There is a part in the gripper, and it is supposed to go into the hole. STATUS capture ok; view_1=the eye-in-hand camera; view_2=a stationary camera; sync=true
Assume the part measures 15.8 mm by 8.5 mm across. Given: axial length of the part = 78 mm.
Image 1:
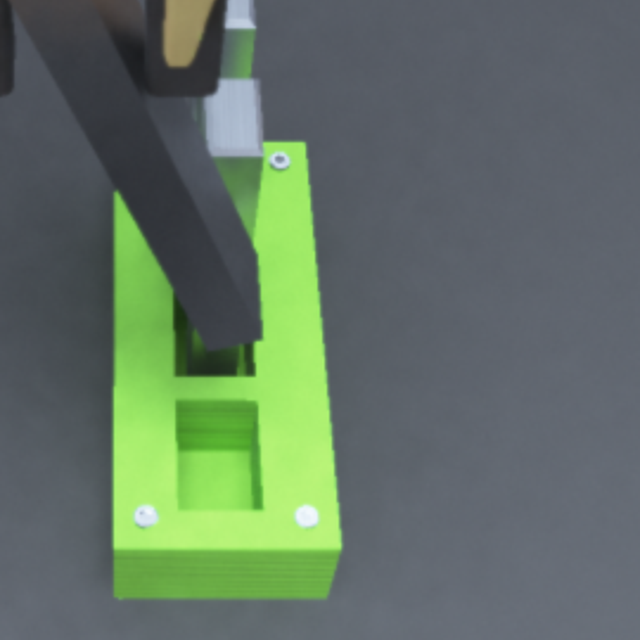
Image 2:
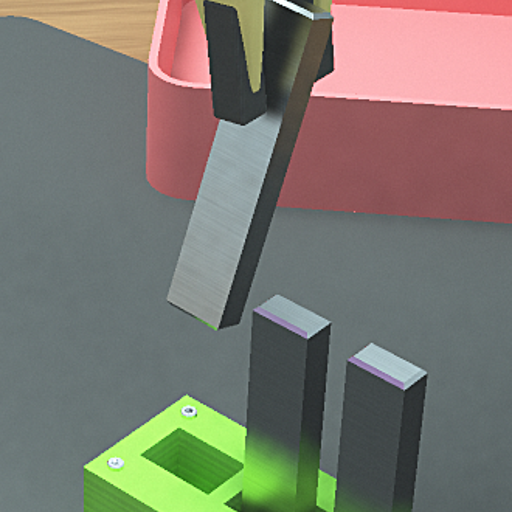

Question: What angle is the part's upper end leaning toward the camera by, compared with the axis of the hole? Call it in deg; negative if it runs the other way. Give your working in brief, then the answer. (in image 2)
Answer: If it were straight, the part would be seen about 53° from end-on
It's seen about 69° from end-on
Its upper end leans 69 - 53 = 16° away from the camera, so its tip points toward the camera
Answer: -16
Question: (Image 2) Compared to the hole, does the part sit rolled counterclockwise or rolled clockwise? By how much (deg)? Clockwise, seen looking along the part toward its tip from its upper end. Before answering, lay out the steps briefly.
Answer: Across its tip, its midline runs from [179, 302] to [224, 328]
Matched to the hole, that would run from [179, 302] to [224, 328]
So it's rolled about 0°
Answer: 0°
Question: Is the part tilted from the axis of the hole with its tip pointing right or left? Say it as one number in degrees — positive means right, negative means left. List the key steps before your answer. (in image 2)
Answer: Tip at [201, 315]
50 mm back along its center line: [262, 117]
If it were straight, that would be at [209, 133]
The difference has a component of 52.7 px right
At about 4.48 px/mm, that's 52.7 / 4.48 = 11.8 mm
Its upper end leans asin(11.8 / 50) = 14° that way, so its tip points left
Answer: -14
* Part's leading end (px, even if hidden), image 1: [235, 305]
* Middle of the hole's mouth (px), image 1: [218, 454]
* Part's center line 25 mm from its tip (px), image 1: [183, 205]
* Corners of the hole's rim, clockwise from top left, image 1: [175, 399], [257, 400], [264, 511], [177, 510]
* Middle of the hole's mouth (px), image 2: [193, 460]
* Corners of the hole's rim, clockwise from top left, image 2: [139, 455], [179, 427], [247, 465], [208, 495]
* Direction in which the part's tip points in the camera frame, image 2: [-0.27, 0.89, 0.36]
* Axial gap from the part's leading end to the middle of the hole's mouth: 44.6 mm
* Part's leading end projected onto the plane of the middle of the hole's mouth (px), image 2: [195, 461]
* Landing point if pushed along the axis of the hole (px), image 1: [218, 449]
